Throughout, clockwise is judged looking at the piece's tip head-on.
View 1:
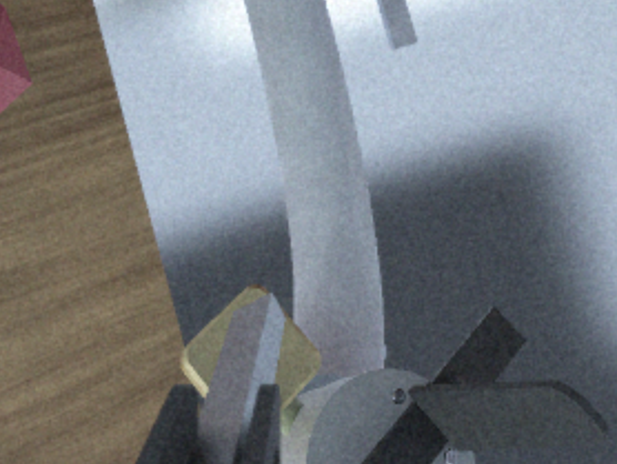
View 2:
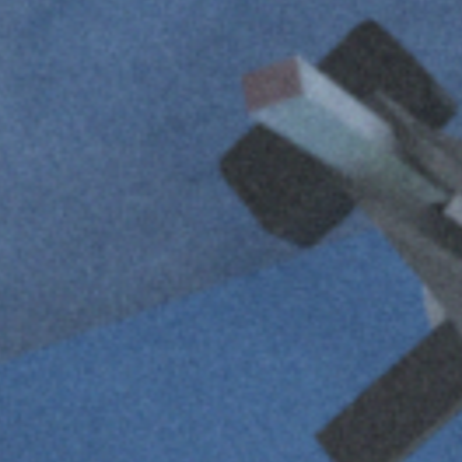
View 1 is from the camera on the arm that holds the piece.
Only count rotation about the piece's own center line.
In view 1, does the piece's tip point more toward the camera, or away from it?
away

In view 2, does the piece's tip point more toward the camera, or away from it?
toward

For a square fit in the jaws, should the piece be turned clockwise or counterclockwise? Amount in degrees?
counterclockwise, 28°
